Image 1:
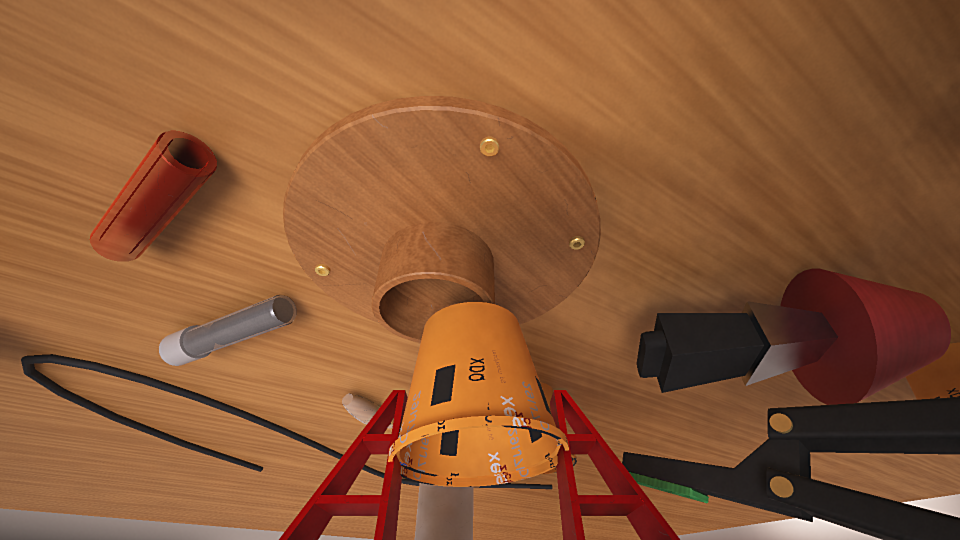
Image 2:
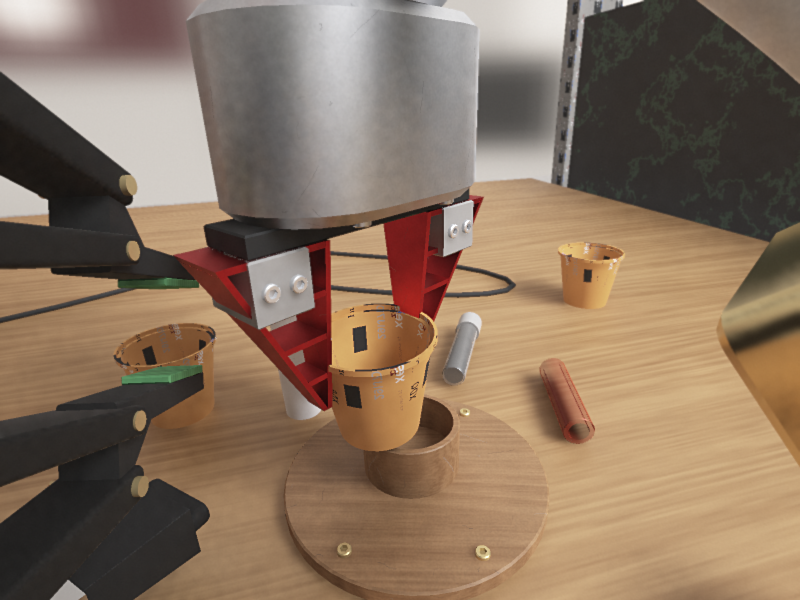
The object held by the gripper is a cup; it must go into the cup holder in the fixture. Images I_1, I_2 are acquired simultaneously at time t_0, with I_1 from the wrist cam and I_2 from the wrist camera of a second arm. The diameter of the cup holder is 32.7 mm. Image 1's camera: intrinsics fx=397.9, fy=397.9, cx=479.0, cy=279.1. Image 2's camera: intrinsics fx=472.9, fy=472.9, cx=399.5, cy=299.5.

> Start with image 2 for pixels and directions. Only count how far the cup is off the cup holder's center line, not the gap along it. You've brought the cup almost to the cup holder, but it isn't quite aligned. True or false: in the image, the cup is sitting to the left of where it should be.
True
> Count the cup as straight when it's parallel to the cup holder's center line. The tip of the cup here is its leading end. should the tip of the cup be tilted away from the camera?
no
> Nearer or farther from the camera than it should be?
nearer
